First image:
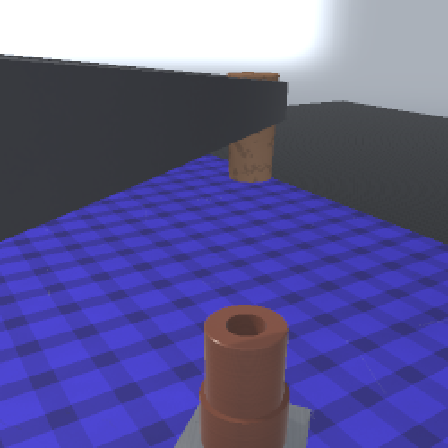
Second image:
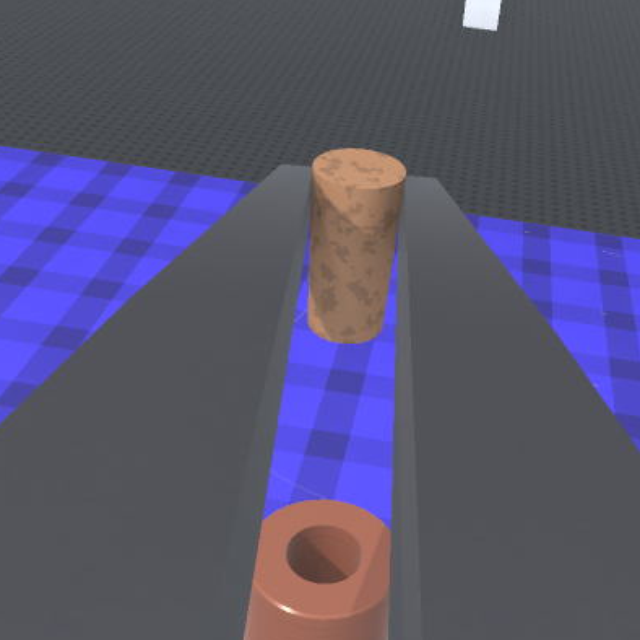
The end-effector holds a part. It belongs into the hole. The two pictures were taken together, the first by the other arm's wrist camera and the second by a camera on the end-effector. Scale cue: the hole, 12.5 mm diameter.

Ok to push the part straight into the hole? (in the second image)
Yes. It's lined up and straight, so push it straight in.

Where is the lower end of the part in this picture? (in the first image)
(250, 176)

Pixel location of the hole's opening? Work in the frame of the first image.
(246, 324)

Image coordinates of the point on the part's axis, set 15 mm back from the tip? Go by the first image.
(251, 115)

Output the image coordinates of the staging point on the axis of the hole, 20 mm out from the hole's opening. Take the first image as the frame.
(247, 264)

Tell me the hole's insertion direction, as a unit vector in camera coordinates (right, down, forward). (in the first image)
[-0.01, 0.89, 0.46]

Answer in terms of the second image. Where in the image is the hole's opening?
(324, 553)

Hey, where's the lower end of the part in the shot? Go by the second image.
(345, 321)

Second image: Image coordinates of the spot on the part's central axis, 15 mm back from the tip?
(353, 229)

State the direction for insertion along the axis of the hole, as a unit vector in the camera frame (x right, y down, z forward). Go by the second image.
[-0.10, 0.89, 0.43]

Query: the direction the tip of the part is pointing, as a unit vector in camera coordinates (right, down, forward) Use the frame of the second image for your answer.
[-0.10, 0.89, 0.43]

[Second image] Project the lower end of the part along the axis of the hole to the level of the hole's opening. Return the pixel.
(324, 553)

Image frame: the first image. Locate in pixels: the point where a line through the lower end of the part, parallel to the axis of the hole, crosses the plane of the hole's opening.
(246, 324)
